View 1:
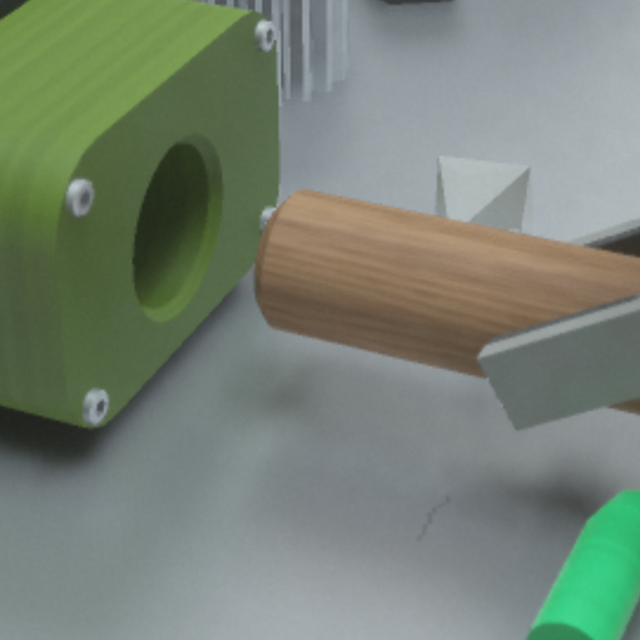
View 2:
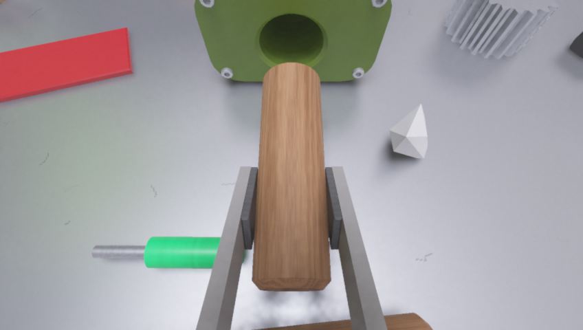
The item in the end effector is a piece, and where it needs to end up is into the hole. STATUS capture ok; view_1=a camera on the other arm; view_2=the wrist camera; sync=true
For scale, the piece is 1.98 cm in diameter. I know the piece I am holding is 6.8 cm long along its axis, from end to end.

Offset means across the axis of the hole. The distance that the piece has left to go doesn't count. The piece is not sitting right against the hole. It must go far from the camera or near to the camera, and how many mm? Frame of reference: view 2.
Near to the camera, by 1.1 mm.

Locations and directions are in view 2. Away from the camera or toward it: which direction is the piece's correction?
Toward the camera.

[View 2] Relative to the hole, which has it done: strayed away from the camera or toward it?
away
